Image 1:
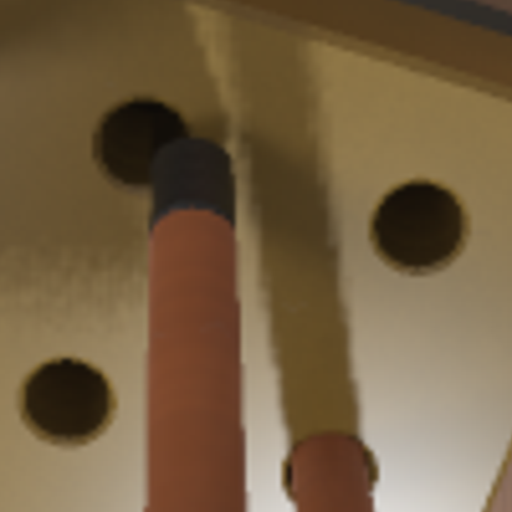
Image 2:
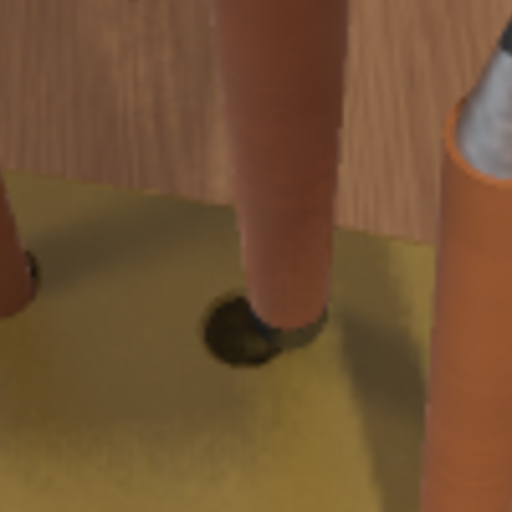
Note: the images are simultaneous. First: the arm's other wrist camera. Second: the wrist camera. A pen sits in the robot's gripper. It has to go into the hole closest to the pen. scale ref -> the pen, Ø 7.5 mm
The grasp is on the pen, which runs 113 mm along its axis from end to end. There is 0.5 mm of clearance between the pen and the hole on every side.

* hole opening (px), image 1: (144, 145)
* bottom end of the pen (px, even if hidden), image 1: (192, 164)
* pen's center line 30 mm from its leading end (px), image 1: (194, 395)
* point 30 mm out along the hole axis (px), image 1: (131, 250)
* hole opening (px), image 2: (246, 328)
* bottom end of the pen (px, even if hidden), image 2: (289, 314)
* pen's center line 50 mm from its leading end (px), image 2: (285, 174)
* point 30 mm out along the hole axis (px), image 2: (226, 147)
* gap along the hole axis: 3.3 mm
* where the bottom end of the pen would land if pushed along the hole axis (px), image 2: (290, 332)
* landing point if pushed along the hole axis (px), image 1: (192, 154)

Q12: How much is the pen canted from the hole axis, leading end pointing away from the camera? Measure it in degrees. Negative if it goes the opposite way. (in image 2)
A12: +21

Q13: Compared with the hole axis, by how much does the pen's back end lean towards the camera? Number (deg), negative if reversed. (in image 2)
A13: +21

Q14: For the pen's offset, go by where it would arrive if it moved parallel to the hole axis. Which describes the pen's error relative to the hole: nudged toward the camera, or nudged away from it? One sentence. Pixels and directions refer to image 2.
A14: It's nudged toward the camera.

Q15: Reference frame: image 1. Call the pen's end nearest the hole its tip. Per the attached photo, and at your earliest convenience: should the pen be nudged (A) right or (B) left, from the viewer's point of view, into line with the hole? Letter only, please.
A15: B
